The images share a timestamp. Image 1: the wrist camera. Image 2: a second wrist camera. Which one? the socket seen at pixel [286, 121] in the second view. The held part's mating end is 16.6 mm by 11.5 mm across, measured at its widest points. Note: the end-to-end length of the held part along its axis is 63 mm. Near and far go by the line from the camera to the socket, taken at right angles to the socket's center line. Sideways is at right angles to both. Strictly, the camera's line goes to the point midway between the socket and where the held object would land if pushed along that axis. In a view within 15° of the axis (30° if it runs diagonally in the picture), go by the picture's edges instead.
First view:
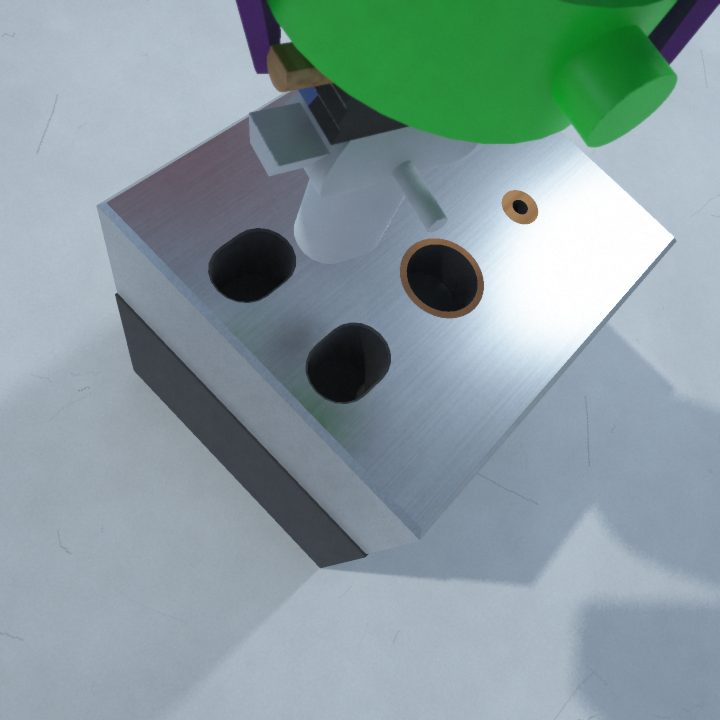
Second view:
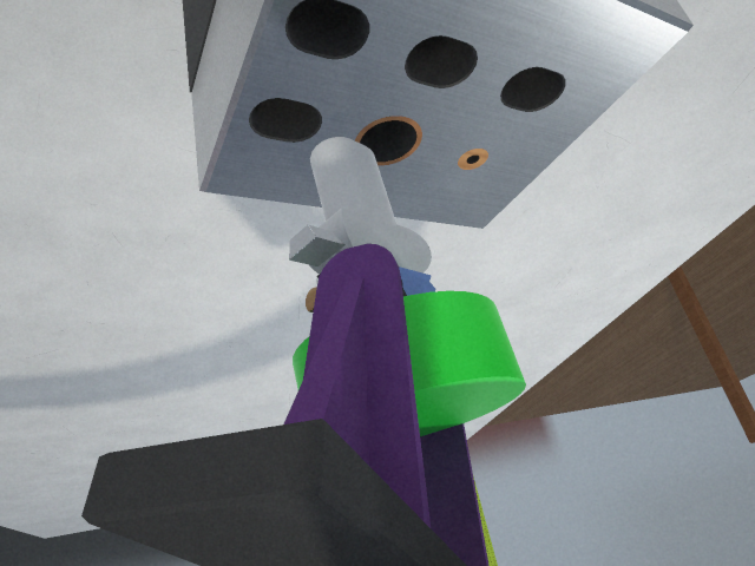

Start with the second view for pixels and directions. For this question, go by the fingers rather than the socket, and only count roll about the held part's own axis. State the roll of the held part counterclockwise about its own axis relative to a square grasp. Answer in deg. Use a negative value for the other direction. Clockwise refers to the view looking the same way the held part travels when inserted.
+28.8
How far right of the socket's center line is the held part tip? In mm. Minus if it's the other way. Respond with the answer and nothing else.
+12
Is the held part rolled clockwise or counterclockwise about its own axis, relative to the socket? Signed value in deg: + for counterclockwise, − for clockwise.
-17.4
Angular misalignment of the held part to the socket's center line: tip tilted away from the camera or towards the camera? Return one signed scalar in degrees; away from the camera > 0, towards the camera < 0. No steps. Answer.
-1.6
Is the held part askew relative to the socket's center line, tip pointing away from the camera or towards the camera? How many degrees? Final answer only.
Towards, 1.6°
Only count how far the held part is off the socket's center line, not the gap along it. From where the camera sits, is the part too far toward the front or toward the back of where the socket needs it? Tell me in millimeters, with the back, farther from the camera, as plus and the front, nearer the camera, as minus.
-12 mm
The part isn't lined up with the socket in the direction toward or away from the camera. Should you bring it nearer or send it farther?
Farther
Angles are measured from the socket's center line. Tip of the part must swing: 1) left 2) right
2
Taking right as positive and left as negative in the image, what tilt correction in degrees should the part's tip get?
3.0°
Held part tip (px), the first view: (337,233)
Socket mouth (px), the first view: (349,362)
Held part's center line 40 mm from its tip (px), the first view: (419,49)
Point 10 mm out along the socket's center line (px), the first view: (361,344)
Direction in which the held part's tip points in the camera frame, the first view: [-0.29, 0.38, 0.88]
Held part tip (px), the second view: (342,156)
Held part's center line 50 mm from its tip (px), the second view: (400,354)
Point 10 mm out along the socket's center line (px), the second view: (291,149)
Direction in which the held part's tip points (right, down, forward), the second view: [-0.25, -0.88, 0.41]
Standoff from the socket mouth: 25 mm
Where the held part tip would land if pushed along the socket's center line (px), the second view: (324,79)
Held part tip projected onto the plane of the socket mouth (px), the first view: (312,296)
